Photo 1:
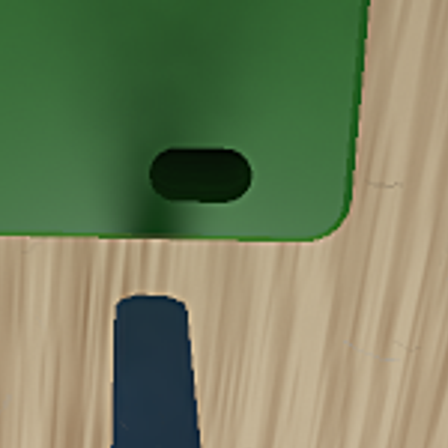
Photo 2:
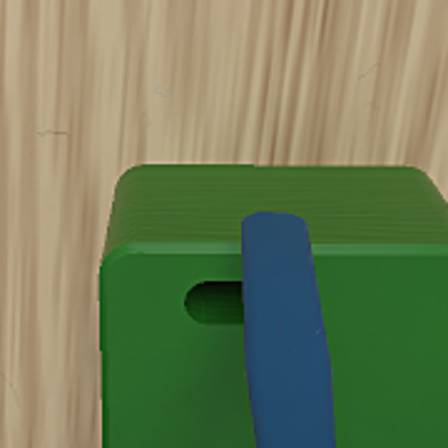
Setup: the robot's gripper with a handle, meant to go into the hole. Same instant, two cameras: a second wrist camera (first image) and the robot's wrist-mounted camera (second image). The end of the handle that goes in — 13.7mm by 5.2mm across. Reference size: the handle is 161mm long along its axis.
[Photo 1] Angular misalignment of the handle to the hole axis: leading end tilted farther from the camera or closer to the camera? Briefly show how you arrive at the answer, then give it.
Leading end at (150, 302)
50 mm back along its center line: (155, 434)
If it were straight, that would be at (144, 444)
The difference has a component of 9.2 px closer to the camera
At about 5.47 px/mm, that's 9.2 / 5.47 = 1.7 mm
Its back end leans asin(1.7 / 50) = 2° that way, so its leading end points farther from the camera
Final answer: farther

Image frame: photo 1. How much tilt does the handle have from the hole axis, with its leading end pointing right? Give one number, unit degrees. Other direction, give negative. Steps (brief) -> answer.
Leading end at (150, 302)
50 mm back along its center line: (155, 434)
If it were straight, that would be at (144, 444)
The difference has a component of 11.6 px right
At about 6.47 px/mm, that's 11.6 / 6.47 = 1.8 mm
Its back end leans asin(1.8 / 50) = 2° that way, so its leading end points left
Final answer: -2

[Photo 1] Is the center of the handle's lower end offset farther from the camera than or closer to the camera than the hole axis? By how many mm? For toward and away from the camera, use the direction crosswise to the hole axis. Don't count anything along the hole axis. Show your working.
Photo 1: leading end at (150, 302), hole at (200, 175)
Photo 2: leading end at (273, 218), hole at (227, 303)
Let g be the gap along the axis, d the offset away from photo 1's camera, and s the offset to the right in photo 1
s ≈ -9.2 mm
In photo 1 it looks 23.5 mm out along the axis: 0.35 g + 0.94 d + 0.05 s = 23.5
In photo 2 it looks -16.8 mm out along the axis: 0.44 g - 0.9 d - 0.07 s = -16.8
Solving: g = 7.1 mm, d = 22.8 mm
Final answer: 22.8 mm farther

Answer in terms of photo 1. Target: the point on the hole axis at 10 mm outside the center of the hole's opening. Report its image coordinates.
(201, 195)

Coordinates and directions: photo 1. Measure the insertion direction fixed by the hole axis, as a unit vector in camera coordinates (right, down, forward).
[-0.03, -0.48, 0.88]

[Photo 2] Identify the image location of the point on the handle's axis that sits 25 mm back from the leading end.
(278, 271)

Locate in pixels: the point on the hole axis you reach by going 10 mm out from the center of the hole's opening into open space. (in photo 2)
(228, 323)

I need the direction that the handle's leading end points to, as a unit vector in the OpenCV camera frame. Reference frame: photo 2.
[0.04, -0.40, 0.91]

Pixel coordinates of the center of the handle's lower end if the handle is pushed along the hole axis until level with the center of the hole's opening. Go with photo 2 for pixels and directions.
(271, 207)

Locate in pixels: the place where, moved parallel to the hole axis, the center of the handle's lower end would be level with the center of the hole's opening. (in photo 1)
(151, 286)

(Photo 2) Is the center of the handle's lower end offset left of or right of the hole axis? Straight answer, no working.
right

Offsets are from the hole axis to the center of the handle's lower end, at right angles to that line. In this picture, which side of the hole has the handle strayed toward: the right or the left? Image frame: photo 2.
It has strayed toward the right.

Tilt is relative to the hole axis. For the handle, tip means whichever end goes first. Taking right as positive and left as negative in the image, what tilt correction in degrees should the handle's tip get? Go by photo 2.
-2°
